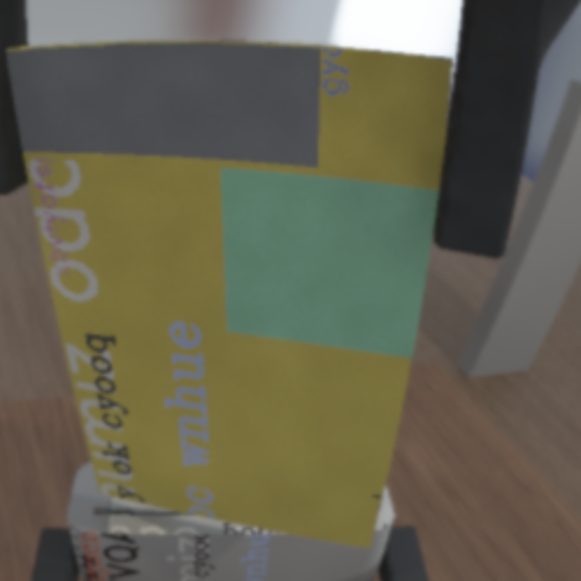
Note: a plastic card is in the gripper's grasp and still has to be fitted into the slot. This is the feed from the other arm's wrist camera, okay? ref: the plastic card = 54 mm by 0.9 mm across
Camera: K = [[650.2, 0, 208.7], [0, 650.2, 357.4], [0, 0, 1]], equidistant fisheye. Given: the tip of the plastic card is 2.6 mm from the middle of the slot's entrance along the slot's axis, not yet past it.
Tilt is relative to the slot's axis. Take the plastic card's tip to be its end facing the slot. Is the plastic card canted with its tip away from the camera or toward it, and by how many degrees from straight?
Tip away from the camera, 4.3°
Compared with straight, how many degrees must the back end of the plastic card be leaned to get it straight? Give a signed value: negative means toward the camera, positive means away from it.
+4.3°
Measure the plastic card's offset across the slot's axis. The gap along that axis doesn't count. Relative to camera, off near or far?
Near
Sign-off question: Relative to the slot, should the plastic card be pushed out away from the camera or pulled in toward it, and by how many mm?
Out away from the camera, 4.8 mm
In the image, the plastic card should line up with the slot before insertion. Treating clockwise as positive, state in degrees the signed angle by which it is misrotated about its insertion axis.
+16.8°
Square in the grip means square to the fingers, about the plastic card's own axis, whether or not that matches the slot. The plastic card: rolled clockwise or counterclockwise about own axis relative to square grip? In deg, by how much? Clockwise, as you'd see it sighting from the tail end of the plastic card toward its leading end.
0.1 deg counterclockwise
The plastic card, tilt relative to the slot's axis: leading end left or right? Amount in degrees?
2.5 deg right
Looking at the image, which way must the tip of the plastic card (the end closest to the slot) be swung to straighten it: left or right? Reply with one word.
left
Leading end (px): (230, 521)
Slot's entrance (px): (229, 511)
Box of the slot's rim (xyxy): [97, 506, 359, 513]
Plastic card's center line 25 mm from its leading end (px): (226, 429)
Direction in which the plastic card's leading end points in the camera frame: [0.05, 0.78, 0.63]
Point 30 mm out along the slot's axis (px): (232, 392)
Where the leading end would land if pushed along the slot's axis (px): (229, 530)
